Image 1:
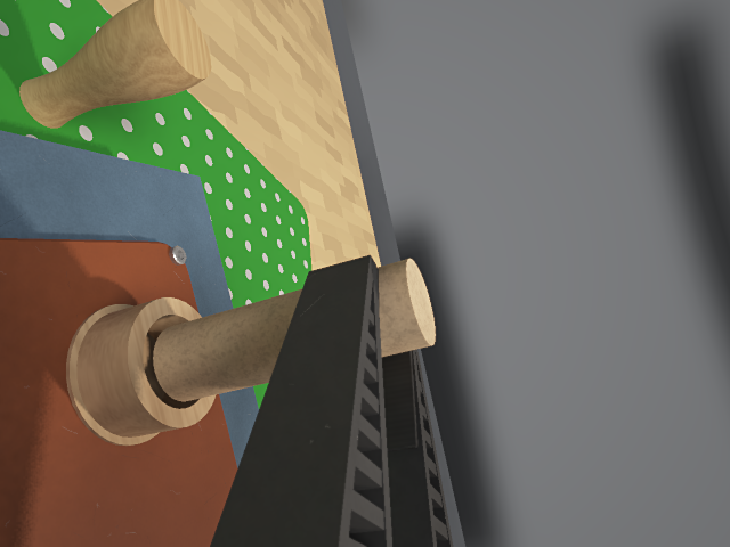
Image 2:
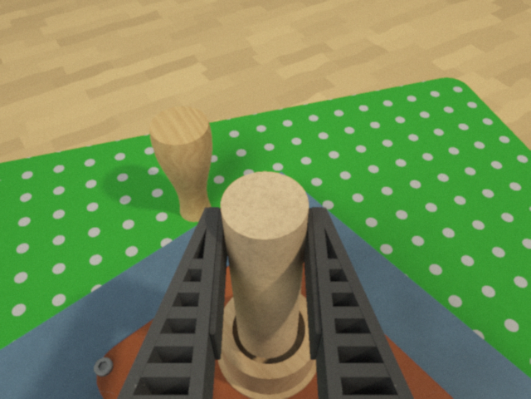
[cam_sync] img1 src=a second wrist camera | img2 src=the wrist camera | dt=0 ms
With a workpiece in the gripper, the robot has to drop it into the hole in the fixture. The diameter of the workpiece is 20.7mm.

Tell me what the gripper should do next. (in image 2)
It's lined up and straight, so push it straight in.
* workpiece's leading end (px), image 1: [181, 362]
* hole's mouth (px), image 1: [178, 360]
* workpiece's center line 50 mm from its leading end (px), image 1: [349, 319]
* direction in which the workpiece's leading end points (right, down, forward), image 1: [-0.92, 0.26, 0.29]
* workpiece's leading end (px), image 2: [267, 329]
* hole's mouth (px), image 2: [268, 327]
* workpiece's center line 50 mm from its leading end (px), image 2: [265, 247]
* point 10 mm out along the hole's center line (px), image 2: [268, 314]
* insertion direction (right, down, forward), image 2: [0.01, 0.64, 0.77]
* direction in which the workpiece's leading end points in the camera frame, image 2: [0.01, 0.65, 0.76]
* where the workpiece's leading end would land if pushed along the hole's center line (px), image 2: [267, 331]
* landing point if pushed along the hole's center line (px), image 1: [176, 364]
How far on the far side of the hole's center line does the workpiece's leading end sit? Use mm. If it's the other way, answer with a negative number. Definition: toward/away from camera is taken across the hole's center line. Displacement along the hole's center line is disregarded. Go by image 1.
-1
